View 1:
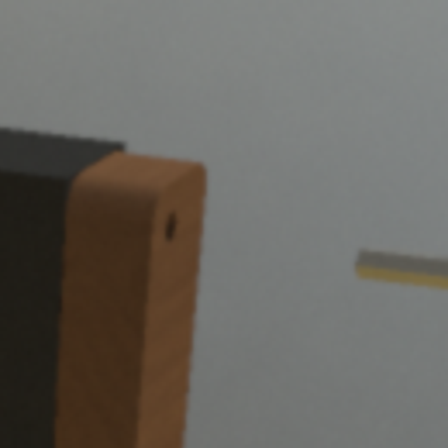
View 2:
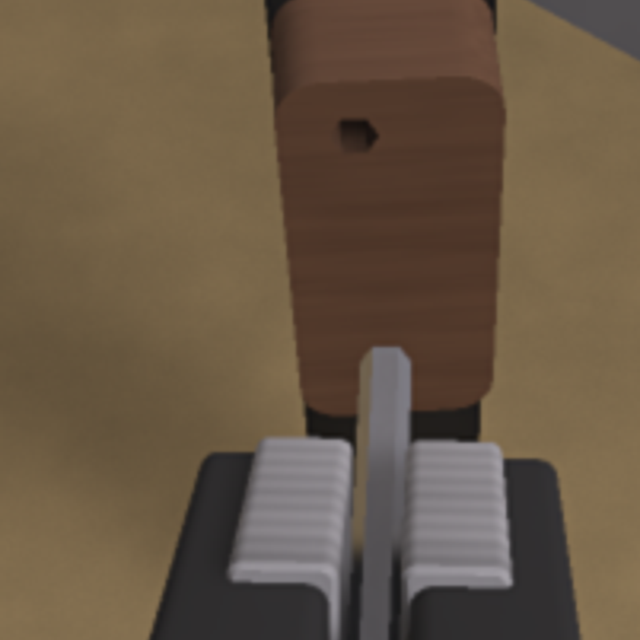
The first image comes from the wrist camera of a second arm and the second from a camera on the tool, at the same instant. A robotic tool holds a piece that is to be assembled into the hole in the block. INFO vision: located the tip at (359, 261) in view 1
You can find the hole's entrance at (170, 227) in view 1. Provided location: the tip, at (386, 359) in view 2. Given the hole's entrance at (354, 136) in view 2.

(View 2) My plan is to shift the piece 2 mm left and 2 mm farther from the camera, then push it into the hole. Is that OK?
No. That move goes the wrong way. Swing the piece's tail end 5° right and 3° farther from the camera, pivoting on its tip. Shift the piece 2 mm left and 2 mm closer to the camera. Then slide it straight in.
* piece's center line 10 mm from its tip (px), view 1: (421, 269)
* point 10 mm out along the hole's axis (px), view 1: (229, 235)
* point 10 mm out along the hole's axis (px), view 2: (358, 201)
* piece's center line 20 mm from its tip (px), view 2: (379, 515)
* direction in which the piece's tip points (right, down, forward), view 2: [0.01, -0.81, 0.59]
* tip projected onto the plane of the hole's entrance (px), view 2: (369, 147)
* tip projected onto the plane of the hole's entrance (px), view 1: (173, 235)
